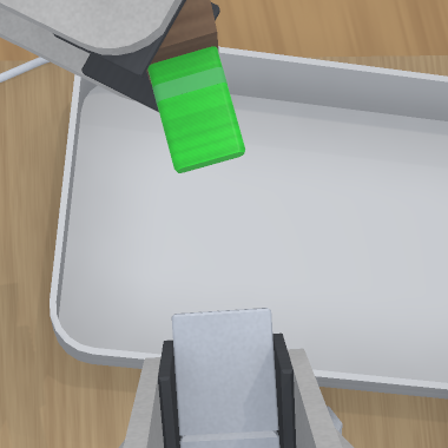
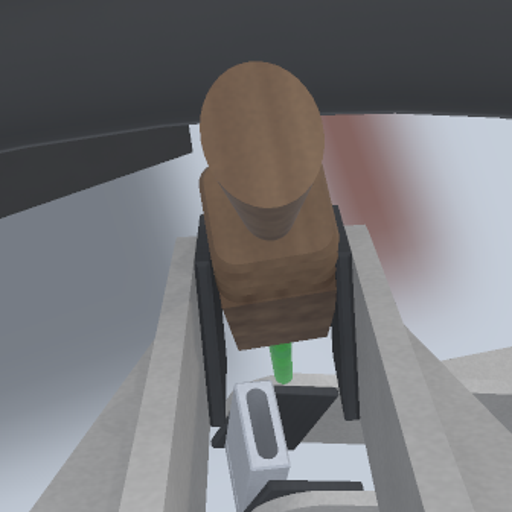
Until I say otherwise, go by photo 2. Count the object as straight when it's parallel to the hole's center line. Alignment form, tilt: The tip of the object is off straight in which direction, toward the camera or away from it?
The tip is off straight by 14.0° away from the camera.
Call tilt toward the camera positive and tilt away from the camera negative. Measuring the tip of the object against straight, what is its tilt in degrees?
-14.0°
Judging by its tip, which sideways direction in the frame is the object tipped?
Right
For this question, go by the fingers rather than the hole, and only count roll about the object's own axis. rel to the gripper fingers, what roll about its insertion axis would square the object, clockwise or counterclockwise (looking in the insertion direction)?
clockwise
